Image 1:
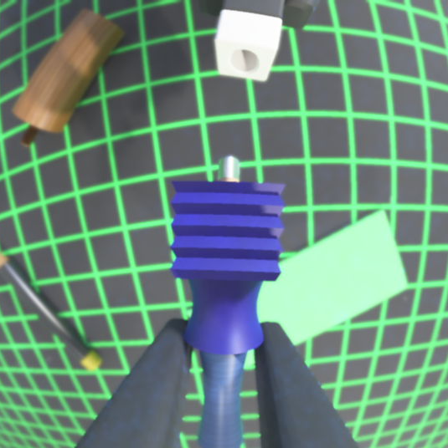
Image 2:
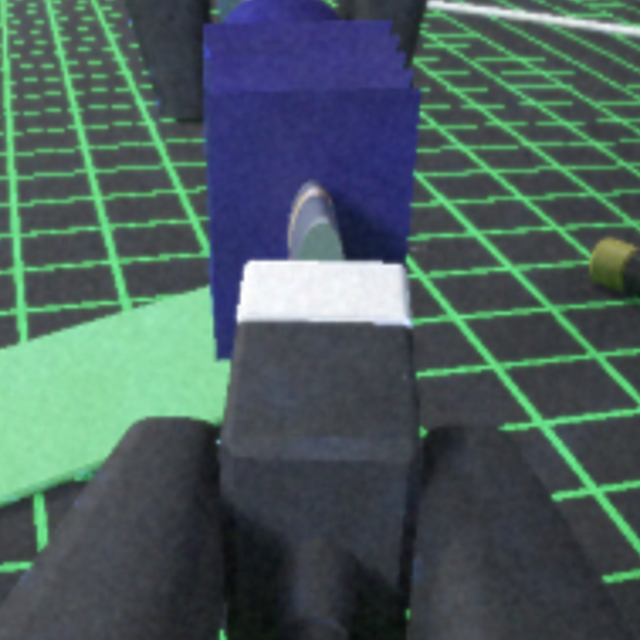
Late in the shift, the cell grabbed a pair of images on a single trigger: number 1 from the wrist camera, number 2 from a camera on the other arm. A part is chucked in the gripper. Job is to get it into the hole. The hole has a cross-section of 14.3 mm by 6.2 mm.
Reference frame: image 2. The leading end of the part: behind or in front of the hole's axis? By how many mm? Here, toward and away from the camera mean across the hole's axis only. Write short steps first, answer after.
Image 2: leading end at [319, 274], hole at [323, 372]
Image 1: leading end at [228, 162], hole at [243, 63]
Let g be the gap along the axis, d the offset away from image 2's camera, and s the offset to the right in image 2
s ≈ -0.6 mm
In image 2 it looks 9.8 mm out along the axis: 0.54 g - 0.84 d = 9.8
In image 1 it looks 24.4 mm out along the axis: 0.91 g + 0.41 d + 0.01 s = 24.4
Solving: g = 24.9 mm, d = 4.3 mm
So: behind, 4.3 mm
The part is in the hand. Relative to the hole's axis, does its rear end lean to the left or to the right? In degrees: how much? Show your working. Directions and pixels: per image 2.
Leading end at [319, 274]
50 mm back along its center line: [276, 57]
If it were straight, that would be at [325, 102]
The difference has a component of 50.0 px to the left
At about 7.33 px/mm, that's 50.0 / 7.33 = 6.8 mm
Its rear end leans asin(6.8 / 50) = 8° that way, so its leading end points to the right
So: left, 8 degrees
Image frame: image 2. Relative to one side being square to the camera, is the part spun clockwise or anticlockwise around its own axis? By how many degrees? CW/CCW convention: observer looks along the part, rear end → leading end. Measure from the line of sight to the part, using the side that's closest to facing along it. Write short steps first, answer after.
Across its leading end, its midline runs from [296, 275] to [343, 273]
Square to the camera, that would run from [296, 278] to [343, 269]
So it's rolled about 11° anticlockwise
So: anticlockwise, 11 degrees
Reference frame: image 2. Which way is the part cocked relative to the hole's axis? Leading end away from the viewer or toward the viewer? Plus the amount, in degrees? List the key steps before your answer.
Leading end at [319, 274]
50 mm back along its center line: [276, 57]
If it were straight, that would be at [325, 102]
The difference has a component of 45.7 px toward the viewer
At about 6.87 px/mm, that's 45.7 / 6.87 = 6.7 mm
Its rear end leans asin(6.7 / 50) = 8° that way, so its leading end points away from the viewer
So: away, 8 degrees
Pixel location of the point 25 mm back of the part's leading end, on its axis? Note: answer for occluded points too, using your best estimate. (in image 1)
[226, 264]
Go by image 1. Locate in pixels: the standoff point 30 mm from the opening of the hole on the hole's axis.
[222, 182]
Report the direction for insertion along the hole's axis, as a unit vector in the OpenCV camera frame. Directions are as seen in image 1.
[0.16, -0.91, -0.37]
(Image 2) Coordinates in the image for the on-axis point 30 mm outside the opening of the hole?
[327, 212]
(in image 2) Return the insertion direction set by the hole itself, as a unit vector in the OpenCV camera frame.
[-0.04, 0.54, -0.84]
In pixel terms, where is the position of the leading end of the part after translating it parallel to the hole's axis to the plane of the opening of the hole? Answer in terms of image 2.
[314, 416]
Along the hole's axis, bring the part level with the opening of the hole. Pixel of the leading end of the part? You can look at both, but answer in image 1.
[245, 70]
